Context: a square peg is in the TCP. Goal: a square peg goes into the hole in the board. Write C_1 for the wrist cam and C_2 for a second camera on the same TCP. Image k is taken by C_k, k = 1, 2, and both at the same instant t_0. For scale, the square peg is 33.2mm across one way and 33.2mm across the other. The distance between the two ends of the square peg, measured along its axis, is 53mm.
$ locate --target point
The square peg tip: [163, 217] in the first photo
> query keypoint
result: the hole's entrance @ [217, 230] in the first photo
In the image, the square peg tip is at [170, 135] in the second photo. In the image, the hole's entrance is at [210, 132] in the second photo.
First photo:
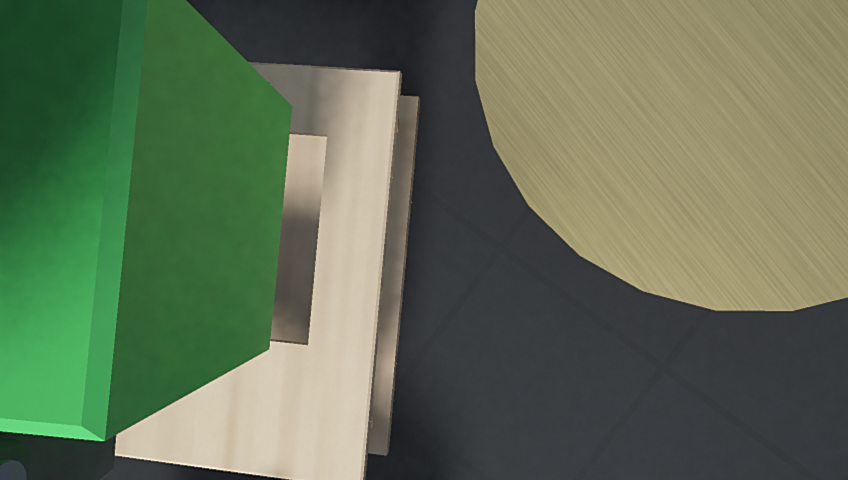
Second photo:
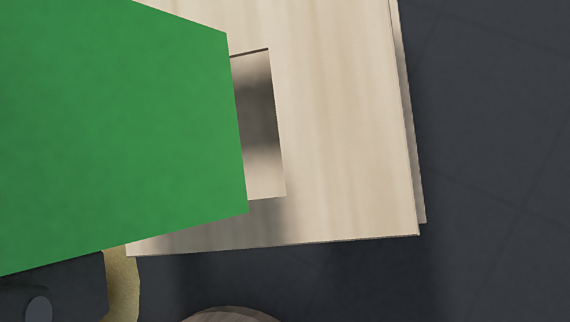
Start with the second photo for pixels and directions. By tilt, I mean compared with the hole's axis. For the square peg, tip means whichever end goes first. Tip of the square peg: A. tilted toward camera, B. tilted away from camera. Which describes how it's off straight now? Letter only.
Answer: A

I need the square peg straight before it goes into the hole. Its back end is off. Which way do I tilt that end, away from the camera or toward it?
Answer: Toward the camera.

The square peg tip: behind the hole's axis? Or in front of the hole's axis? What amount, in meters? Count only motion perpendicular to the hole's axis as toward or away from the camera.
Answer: in front, 0.0005 m

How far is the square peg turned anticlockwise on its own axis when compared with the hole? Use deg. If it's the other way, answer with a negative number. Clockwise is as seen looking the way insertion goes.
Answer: 0

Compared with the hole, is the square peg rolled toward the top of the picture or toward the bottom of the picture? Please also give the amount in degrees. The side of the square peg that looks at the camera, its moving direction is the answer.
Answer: 0 deg

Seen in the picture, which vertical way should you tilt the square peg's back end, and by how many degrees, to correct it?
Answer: Up, 2°

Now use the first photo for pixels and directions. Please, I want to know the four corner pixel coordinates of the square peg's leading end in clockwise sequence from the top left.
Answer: [64, 96], [284, 115], [263, 338], [42, 317]

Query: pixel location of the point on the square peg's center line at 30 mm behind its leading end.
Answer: [53, 202]

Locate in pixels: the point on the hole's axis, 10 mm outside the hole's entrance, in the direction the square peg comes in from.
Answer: [189, 229]

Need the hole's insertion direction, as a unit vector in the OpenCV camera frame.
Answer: [0.14, 0.02, 0.99]

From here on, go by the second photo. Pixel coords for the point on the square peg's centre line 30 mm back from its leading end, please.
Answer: [39, 134]

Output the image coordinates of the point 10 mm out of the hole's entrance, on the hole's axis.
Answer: [188, 130]

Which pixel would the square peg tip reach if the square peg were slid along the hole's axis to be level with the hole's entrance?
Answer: [212, 138]

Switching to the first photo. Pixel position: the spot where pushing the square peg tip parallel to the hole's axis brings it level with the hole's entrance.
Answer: [216, 222]

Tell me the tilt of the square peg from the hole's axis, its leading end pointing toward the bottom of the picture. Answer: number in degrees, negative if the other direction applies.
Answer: +1

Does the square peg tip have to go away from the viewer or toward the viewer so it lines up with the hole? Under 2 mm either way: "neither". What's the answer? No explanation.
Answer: neither

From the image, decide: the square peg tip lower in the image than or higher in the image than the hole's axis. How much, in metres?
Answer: higher, 0.0014 m

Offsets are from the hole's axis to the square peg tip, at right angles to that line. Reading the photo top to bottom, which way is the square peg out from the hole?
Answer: Toward the top
